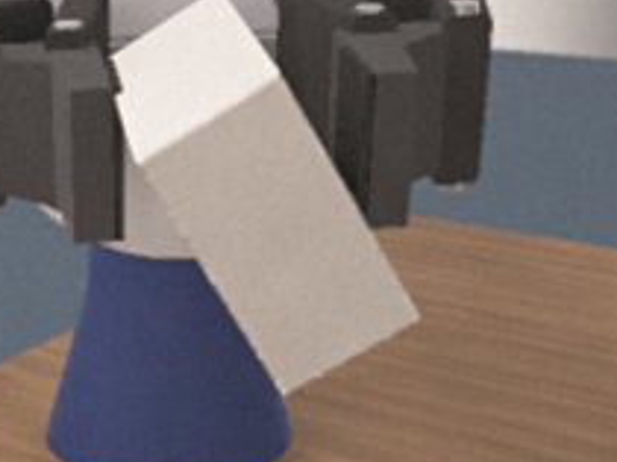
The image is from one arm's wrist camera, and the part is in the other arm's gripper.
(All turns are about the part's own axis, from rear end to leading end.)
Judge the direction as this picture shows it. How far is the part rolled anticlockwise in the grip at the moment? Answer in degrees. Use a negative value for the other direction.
30

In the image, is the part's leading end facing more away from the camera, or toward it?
Toward
